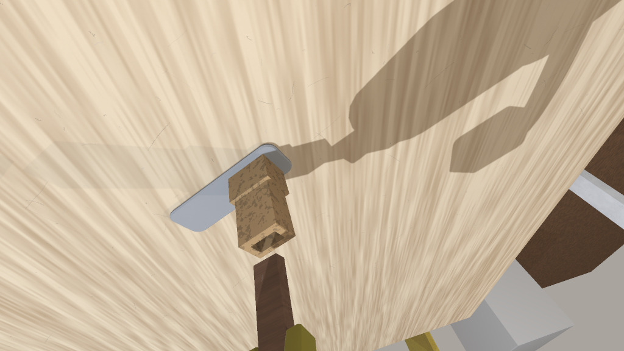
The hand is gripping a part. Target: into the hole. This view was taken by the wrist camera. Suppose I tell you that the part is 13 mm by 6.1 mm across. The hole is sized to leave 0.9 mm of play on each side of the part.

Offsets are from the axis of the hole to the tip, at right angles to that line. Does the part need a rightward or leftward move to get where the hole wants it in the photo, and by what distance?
Rightward, 1 mm

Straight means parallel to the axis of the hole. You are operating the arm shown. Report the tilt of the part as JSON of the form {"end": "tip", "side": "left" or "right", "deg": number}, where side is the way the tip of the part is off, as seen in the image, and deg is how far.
{"end": "tip", "side": "right", "deg": 3}

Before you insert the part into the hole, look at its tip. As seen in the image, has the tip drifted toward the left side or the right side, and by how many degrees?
The right side, 3 degrees

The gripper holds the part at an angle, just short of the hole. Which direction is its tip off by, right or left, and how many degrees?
Right, 3 degrees
